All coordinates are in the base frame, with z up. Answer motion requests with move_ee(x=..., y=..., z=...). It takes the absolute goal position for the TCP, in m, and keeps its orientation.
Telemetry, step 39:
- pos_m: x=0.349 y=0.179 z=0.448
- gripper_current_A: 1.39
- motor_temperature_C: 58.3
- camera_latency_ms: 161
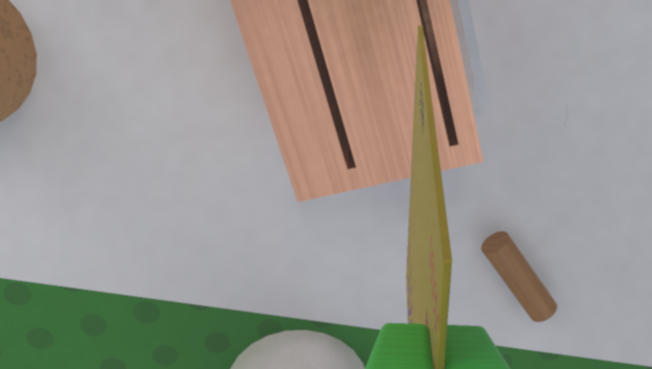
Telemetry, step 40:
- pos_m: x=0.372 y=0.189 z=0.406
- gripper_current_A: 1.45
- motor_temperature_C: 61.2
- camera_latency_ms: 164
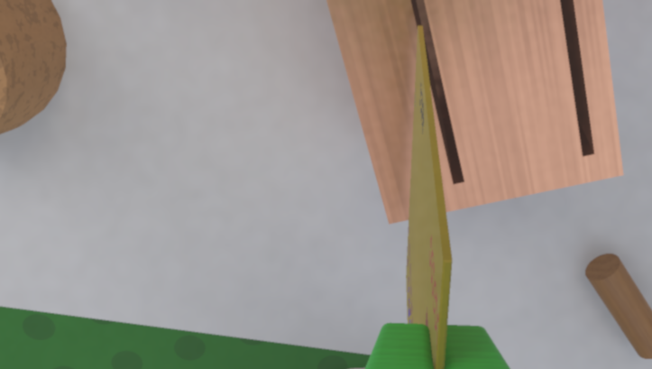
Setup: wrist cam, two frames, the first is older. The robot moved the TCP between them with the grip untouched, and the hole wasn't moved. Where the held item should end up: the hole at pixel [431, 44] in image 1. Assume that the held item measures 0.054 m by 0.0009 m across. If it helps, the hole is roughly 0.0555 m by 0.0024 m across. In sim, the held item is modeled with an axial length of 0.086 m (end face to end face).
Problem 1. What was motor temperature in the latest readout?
61.2 C

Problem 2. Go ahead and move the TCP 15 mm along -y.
move_ee(x=0.372, y=0.174, z=0.406)

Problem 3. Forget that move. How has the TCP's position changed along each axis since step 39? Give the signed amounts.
x=0.023 y=0.010 z=-0.042
